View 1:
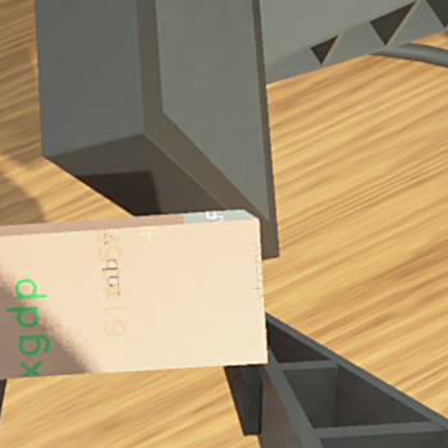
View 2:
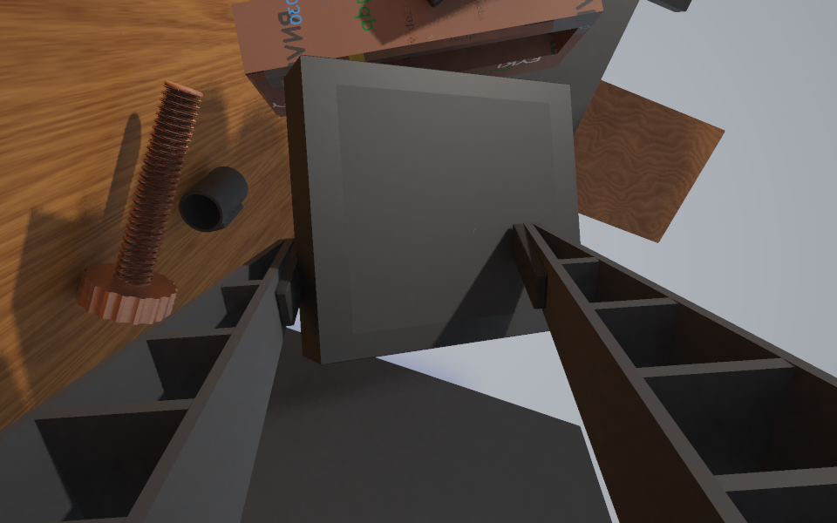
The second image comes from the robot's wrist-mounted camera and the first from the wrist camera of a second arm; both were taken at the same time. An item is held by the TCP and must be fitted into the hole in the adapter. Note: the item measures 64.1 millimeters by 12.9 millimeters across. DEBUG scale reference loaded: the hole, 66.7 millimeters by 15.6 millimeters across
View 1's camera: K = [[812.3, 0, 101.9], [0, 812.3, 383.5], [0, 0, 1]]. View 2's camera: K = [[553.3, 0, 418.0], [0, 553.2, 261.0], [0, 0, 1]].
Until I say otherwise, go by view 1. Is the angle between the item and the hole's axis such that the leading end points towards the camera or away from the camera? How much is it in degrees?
7 deg towards
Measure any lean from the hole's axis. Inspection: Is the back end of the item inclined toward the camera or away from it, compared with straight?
The back end is inclined 7° away from the camera.
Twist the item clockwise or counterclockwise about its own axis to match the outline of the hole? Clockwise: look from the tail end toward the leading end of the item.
counterclockwise
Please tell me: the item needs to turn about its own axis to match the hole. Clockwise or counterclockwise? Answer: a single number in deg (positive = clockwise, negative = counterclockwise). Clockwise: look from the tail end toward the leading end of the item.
-24
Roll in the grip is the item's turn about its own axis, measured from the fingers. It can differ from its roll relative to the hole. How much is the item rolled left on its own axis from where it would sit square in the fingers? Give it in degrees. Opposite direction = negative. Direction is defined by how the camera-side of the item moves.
+27
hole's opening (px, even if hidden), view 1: (137, 262)
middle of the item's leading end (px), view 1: (186, 218)
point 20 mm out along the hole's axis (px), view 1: (129, 127)
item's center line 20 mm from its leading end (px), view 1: (178, 90)
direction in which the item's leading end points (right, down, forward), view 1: [0.05, 0.99, -0.11]
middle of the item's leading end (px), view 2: (436, 80)
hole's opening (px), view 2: (428, 66)
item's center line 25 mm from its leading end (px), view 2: (444, 194)
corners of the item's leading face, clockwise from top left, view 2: (300, 53), (569, 83), (534, 99), (283, 77)
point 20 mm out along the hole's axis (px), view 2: (445, 150)
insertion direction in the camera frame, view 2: [-0.19, -0.98, -0.01]
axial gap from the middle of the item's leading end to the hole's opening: 6.0 mm
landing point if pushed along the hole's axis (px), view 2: (431, 53)
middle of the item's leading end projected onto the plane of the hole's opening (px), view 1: (189, 258)
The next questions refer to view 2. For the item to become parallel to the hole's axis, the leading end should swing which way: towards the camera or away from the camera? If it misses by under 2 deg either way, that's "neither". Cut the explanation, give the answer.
neither
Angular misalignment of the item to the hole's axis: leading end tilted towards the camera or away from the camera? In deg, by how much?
1 deg away
